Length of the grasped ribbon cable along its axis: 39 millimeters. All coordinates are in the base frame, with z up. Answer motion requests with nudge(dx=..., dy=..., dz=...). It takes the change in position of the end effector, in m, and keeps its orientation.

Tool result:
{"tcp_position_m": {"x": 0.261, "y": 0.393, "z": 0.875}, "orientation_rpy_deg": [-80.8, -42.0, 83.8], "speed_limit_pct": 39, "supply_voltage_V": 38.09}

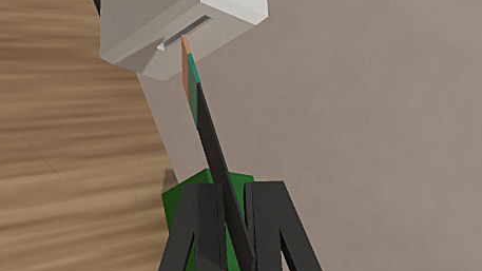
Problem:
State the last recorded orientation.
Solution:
[-80.8, -42.0, 83.8]
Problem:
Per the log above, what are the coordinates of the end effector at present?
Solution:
{"x": 0.261, "y": 0.393, "z": 0.875}
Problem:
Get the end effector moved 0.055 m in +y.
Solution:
nudge(dx=0.000, dy=0.055, dz=0.000)
